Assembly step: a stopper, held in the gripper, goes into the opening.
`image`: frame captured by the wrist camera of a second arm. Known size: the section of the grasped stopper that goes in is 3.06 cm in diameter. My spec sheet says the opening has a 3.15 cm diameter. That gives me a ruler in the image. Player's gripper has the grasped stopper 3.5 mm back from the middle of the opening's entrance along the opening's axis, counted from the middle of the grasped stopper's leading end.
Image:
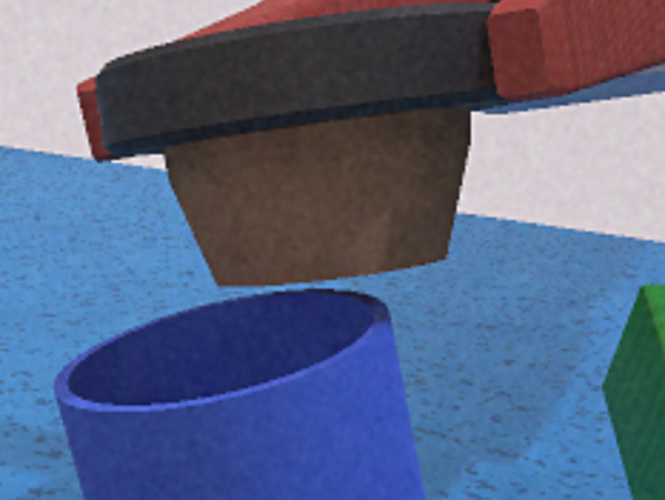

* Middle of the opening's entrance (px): (219, 344)
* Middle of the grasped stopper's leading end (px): (330, 270)
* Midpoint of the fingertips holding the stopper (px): (286, 91)
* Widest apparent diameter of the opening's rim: 315 px
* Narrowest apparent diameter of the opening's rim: 88 px
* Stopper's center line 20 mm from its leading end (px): (307, 73)
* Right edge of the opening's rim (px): (373, 310)
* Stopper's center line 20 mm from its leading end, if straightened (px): (290, 77)
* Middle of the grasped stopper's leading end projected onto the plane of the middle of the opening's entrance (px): (337, 302)

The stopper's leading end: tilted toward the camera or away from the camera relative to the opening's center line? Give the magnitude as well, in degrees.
Toward, 9.6 degrees

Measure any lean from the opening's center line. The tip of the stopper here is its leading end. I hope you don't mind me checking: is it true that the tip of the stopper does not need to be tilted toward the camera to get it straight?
Yes

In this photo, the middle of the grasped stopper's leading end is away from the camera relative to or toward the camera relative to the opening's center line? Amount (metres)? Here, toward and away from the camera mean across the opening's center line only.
Away, 0.006 m

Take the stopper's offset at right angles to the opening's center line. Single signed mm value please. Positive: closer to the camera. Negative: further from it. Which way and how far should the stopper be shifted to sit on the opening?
6

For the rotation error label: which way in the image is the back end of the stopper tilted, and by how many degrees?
Right, 5.6°

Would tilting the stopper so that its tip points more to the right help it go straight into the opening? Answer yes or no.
yes
